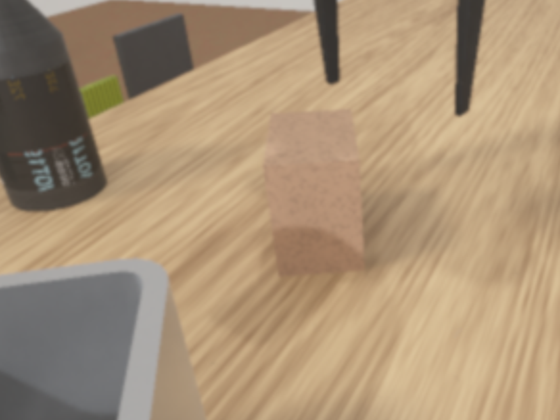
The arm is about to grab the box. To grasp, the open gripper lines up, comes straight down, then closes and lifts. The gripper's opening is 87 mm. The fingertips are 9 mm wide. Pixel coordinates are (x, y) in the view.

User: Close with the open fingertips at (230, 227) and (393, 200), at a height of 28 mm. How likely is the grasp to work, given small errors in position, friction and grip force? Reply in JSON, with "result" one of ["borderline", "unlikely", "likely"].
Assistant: {"result": "likely"}
